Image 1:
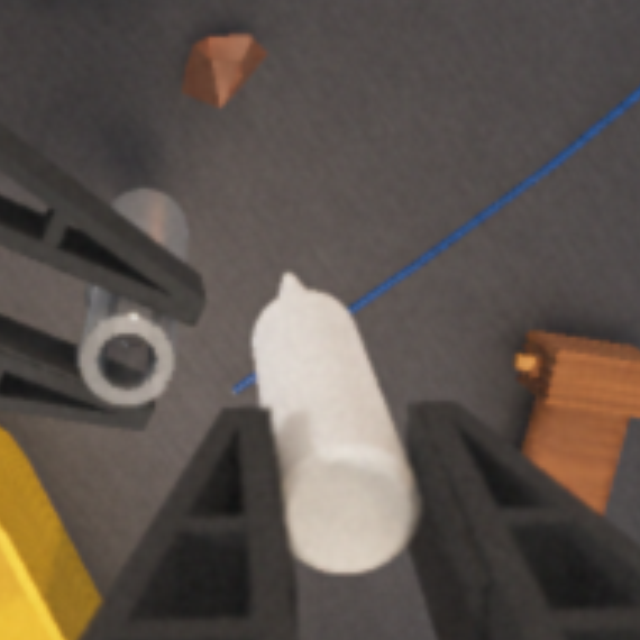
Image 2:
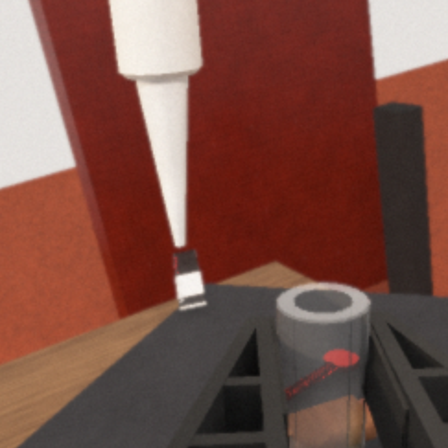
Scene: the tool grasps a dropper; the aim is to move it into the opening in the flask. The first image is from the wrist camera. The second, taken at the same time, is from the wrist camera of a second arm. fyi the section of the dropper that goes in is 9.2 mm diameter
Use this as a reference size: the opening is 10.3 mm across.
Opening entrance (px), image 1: (127, 361)
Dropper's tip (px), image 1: (288, 279)
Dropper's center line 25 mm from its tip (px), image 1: (300, 325)
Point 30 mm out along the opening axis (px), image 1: (117, 430)
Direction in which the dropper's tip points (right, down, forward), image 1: [0.00, -0.38, 0.92]
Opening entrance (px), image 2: (323, 300)
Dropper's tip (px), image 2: (180, 244)
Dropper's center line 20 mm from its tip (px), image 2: (168, 140)
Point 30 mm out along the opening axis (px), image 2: (324, 127)
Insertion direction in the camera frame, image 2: [0.04, 0.88, 0.47]
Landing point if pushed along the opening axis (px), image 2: (182, 270)
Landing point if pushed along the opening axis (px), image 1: (286, 269)
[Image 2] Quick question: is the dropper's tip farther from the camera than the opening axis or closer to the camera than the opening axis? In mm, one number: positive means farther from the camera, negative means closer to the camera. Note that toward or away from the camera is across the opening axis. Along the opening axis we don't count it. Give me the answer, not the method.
17
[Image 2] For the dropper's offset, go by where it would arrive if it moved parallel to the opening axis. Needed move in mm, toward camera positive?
17 mm
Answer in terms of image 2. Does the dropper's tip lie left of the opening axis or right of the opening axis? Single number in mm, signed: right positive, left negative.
-26
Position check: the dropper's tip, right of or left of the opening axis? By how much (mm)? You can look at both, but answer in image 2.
26 mm left
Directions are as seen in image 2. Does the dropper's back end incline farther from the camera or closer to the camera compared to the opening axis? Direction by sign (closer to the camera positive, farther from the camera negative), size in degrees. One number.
0
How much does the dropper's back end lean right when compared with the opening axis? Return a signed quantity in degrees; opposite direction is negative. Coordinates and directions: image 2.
-1
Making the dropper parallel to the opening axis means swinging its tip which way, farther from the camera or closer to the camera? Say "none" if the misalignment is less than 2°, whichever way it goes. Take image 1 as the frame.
none
